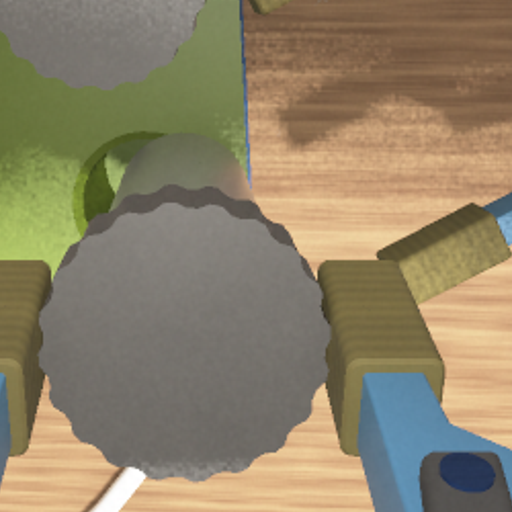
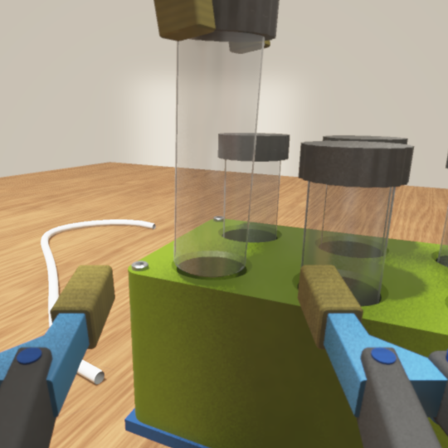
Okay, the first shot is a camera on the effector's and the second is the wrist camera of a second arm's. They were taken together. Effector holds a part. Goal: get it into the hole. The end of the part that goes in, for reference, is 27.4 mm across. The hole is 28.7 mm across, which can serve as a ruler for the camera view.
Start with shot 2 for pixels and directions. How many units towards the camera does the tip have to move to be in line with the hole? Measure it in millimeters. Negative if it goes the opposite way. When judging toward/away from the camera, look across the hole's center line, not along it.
-9
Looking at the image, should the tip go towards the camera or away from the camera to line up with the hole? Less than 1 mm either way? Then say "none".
away
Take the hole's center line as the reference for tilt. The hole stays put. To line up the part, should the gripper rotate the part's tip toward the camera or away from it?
Rotate the tip 4° toward the camera.
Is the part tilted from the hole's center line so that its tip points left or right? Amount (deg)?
left, 2 deg
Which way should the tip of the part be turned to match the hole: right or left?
Right
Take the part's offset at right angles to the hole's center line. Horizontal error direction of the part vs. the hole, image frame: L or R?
L
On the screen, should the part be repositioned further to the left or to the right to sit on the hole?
It should be repositioned further to the right.
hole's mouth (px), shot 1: (147, 205)
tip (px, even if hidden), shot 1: (184, 196)
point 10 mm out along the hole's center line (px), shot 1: (142, 218)
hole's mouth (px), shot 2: (211, 264)
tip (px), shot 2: (209, 262)
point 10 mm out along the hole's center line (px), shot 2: (212, 240)
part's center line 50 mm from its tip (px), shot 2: (216, 127)
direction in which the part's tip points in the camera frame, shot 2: [-0.04, 0.93, 0.35]
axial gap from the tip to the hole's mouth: 4 mm
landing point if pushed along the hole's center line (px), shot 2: (209, 272)
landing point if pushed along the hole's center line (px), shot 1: (185, 191)
